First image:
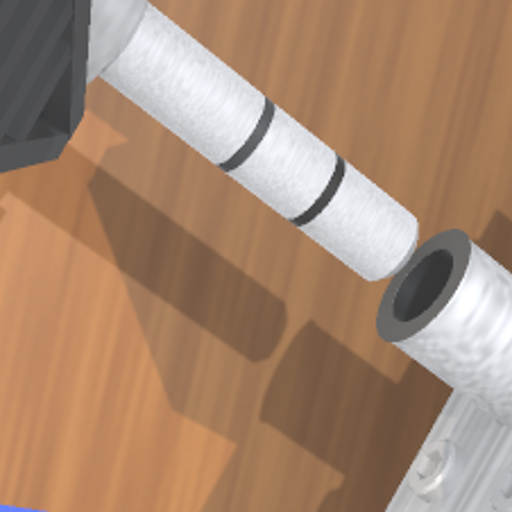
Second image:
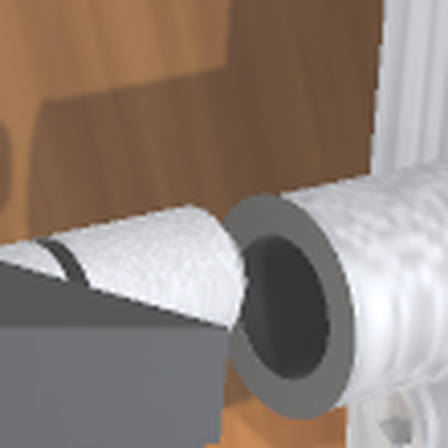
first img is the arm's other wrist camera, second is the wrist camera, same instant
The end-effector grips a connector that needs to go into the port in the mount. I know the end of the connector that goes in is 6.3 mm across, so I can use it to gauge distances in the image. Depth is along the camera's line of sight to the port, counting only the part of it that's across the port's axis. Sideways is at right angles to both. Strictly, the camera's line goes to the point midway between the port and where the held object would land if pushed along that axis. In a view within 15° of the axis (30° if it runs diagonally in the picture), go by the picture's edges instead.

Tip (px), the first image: (398, 254)
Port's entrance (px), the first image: (422, 285)
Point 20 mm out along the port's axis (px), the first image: (238, 142)
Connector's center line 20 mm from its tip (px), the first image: (213, 109)
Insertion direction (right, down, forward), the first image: [0.77, 0.44, 0.47]
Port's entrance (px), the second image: (282, 307)
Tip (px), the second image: (216, 269)
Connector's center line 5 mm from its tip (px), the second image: (128, 289)
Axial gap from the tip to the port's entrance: 2.3 mm
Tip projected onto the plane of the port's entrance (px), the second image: (255, 260)
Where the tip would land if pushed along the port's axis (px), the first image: (417, 269)
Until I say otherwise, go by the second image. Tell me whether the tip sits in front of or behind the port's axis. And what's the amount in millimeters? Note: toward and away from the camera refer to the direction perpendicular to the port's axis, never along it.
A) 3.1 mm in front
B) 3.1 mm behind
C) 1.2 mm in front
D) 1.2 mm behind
D
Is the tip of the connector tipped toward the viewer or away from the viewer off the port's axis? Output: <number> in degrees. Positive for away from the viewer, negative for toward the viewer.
0
